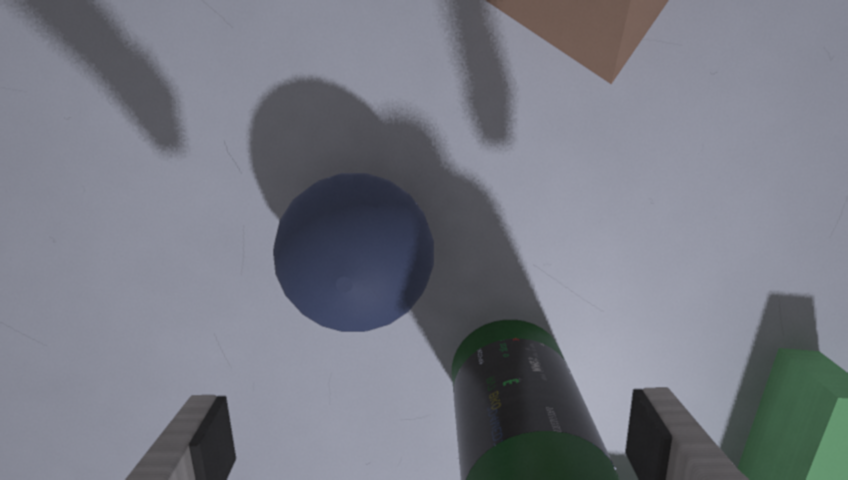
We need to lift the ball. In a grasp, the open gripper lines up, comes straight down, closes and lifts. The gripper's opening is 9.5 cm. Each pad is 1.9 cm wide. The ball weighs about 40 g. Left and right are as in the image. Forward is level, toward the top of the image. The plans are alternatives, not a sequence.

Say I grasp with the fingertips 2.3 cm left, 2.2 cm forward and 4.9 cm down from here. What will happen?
It's held firmly, and lifts cleanly.

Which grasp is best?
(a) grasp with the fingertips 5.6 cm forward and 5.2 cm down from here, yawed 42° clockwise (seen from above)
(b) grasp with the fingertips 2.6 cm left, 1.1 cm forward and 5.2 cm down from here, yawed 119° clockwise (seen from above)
(b)

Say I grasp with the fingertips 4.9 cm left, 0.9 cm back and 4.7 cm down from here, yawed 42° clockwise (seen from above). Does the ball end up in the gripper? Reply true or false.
false

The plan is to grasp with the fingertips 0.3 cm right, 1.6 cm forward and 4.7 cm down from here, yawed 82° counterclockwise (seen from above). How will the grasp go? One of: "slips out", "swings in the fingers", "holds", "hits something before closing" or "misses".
slips out

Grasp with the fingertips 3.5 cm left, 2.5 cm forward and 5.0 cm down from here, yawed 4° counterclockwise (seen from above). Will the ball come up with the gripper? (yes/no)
yes

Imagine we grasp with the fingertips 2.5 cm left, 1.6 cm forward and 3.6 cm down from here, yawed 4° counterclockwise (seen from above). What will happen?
It slips out of the fingers as they lift.

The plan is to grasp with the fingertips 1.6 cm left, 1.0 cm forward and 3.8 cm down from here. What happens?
It slips out of the fingers as they lift.

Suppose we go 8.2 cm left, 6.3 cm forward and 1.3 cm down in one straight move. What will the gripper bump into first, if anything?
Nothing

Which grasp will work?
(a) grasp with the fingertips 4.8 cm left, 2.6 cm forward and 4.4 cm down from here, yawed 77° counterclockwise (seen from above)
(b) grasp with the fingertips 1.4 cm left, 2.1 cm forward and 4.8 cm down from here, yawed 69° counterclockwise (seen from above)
(b)
